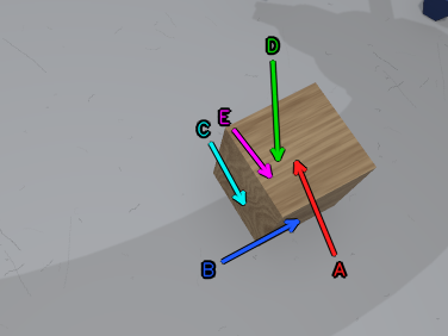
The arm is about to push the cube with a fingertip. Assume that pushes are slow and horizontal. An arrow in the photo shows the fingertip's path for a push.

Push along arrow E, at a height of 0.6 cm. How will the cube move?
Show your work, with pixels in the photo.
The push goes from (234, 130) to (269, 175).
In the photo, it goes mostly down.
The center of mass is at (284, 170). Projected to the push's height, it's at (275, 185).
The push's line passes through the center of mass.
Pushing down, through the center of mass, slides it with almost no turn.
Answer: It slides along with almost no turn.
